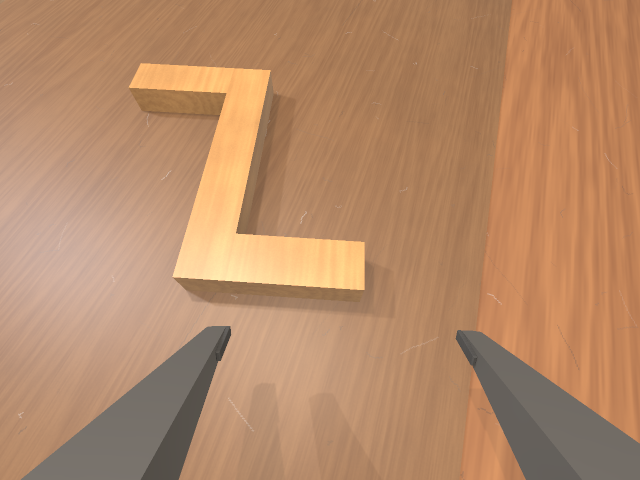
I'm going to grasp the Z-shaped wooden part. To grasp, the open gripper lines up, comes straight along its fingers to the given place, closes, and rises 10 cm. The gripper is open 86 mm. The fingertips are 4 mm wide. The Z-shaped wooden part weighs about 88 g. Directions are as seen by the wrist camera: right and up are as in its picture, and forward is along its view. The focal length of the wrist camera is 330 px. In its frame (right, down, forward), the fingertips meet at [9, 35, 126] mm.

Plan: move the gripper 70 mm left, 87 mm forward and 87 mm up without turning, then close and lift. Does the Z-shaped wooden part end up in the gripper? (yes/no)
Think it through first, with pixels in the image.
Open fingertips: [158, 158] and [291, 161]
Their height above the table: 5 mm
Way in: clear.
The fingers overlap it by 25 mm from their tips.
Width at the pads: 26 mm
Once gripped, the pads press on it head-on.
Weight: about 88 g
Center of mass: [234, 165]
The pads can hold that.
Answer: yes

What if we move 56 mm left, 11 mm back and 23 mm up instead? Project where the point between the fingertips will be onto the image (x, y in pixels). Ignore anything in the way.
[185, 273]

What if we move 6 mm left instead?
[327, 331]

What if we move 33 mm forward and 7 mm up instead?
[338, 299]

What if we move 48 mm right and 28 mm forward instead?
[443, 315]

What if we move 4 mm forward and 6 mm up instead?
[342, 313]

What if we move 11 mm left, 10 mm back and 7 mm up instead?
[313, 319]

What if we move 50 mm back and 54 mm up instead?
[359, 160]
